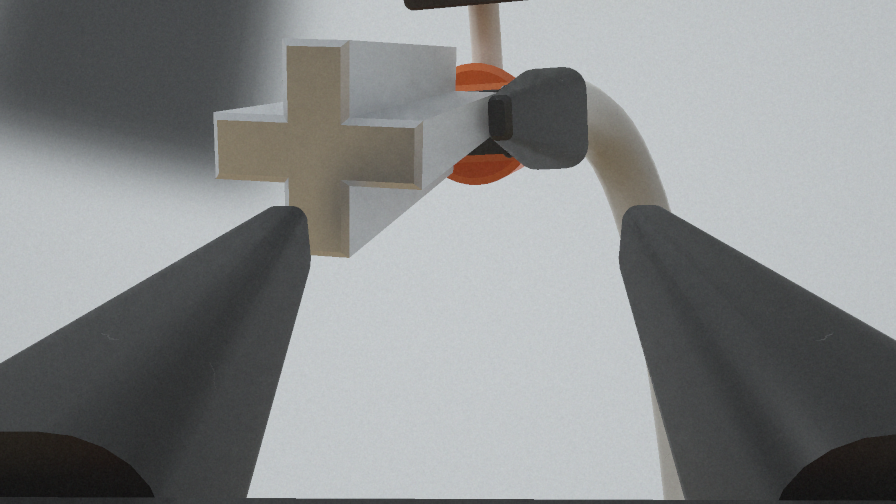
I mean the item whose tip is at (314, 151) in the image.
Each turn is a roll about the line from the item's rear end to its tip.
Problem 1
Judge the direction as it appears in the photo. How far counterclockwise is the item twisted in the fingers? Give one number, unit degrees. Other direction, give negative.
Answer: -5
